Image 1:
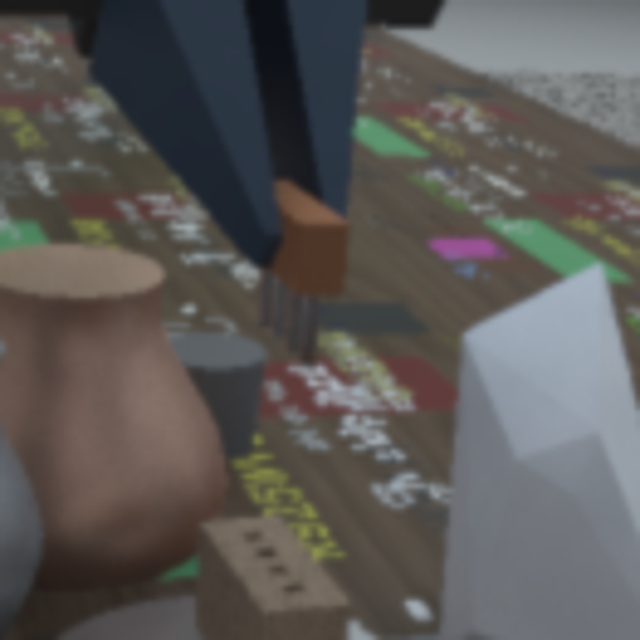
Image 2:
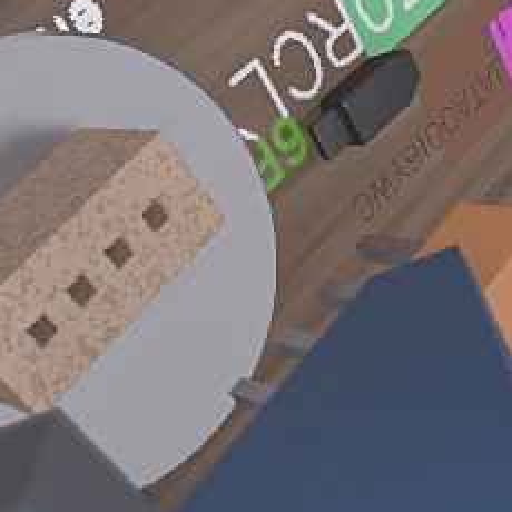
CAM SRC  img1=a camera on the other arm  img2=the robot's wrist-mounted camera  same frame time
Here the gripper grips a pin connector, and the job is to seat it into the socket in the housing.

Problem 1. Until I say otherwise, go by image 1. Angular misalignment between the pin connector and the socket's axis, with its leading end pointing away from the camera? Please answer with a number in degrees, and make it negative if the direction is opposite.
0
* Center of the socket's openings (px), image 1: x=272, y=560
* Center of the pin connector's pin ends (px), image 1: x=284, y=345
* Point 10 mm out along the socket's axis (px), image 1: x=275, y=516
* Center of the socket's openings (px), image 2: x=102, y=272
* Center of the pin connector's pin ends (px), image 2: x=305, y=316
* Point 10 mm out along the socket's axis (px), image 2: x=139, y=279
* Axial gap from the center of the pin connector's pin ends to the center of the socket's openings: 46.3 mm
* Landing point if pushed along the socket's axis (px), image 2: x=104, y=274
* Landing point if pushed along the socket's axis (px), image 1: x=270, y=560
